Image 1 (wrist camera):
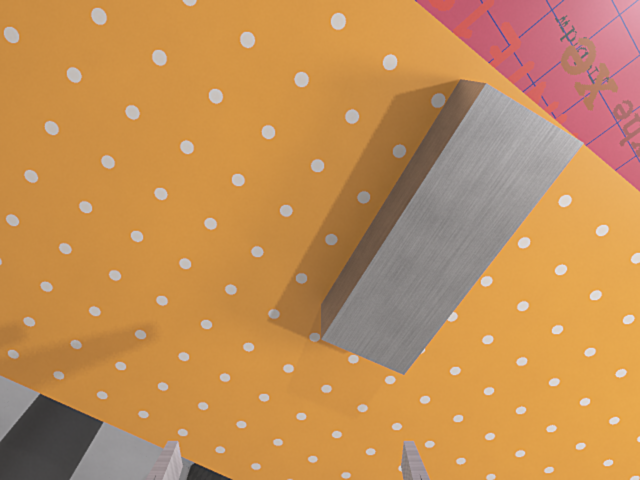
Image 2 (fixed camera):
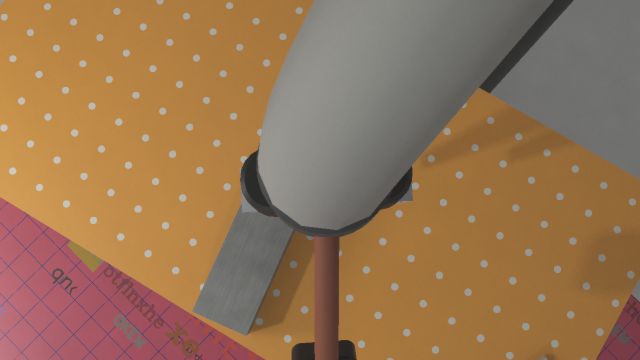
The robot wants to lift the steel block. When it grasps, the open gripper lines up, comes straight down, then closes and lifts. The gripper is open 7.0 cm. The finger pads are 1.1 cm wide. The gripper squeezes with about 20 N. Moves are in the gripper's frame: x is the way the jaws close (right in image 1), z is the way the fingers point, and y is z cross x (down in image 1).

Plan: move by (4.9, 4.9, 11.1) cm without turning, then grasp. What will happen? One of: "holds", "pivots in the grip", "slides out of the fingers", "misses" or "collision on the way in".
slides out of the fingers

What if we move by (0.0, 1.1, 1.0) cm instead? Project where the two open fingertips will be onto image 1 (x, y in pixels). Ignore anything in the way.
(193, 450) and (394, 450)
